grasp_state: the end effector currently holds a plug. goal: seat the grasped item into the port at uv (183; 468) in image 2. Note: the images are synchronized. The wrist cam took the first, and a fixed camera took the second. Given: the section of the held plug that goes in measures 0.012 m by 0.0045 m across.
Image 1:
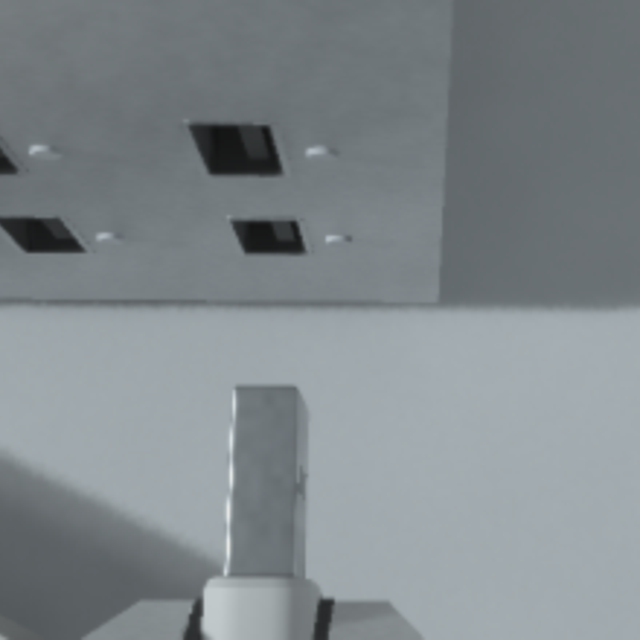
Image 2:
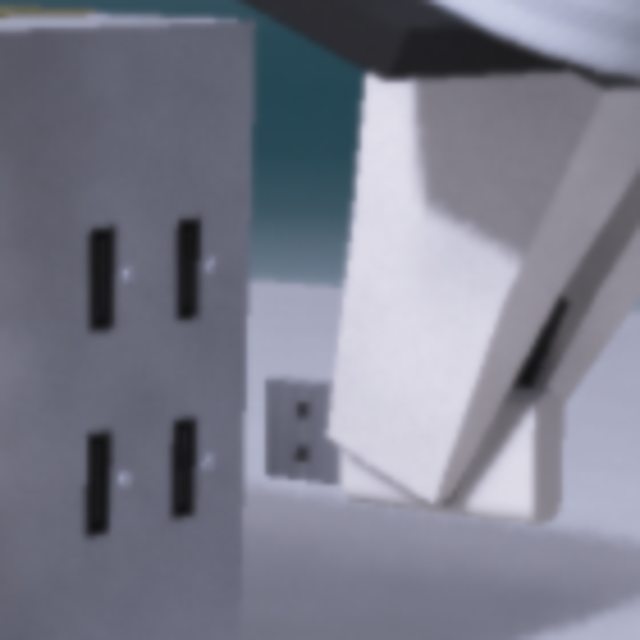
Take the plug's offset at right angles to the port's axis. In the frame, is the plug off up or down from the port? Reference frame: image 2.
up
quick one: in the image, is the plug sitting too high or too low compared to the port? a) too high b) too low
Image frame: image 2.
a
